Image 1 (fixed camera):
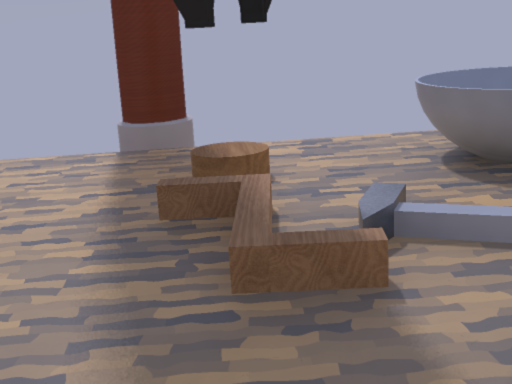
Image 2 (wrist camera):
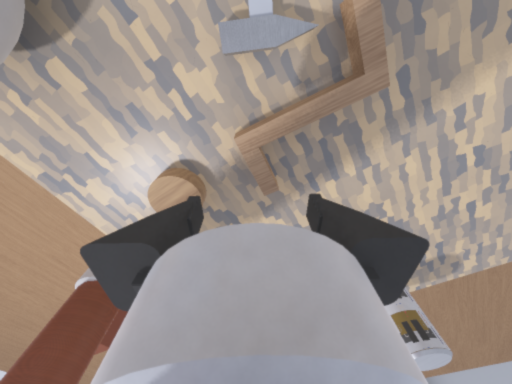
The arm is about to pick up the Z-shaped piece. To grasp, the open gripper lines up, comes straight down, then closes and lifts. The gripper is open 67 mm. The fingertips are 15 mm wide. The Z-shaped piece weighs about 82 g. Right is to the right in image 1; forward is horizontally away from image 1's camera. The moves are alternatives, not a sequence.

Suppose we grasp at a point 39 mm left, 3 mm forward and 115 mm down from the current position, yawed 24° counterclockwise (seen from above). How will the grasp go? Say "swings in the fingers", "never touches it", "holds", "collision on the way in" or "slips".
holds

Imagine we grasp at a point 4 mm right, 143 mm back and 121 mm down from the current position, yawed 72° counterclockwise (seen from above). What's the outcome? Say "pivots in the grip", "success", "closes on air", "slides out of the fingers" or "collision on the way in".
slides out of the fingers

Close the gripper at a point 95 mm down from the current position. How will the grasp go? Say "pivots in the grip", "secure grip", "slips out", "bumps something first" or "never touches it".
never touches it
